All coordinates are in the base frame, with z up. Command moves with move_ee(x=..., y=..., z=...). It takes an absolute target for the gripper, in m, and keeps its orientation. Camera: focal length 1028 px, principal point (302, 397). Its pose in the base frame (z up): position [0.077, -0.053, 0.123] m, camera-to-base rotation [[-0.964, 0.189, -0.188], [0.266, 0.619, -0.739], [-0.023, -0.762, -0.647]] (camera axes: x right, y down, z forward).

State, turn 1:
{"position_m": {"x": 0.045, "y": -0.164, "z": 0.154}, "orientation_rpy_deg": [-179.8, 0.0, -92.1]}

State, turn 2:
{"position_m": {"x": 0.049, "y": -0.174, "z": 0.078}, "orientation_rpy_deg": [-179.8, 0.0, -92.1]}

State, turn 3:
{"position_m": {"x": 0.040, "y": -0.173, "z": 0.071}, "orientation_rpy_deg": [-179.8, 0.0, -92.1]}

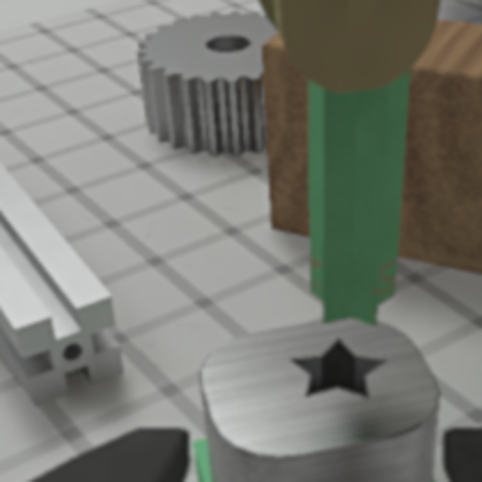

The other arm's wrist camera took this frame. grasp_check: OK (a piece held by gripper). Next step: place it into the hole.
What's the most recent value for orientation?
[-179.8, 0.0, -92.1]
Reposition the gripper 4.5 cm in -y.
move_ee(x=0.040, y=-0.218, z=0.071)
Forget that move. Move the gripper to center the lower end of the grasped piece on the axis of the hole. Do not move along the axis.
move_ee(x=0.042, y=-0.174, z=0.071)
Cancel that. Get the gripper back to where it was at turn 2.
move_ee(x=0.049, y=-0.174, z=0.078)
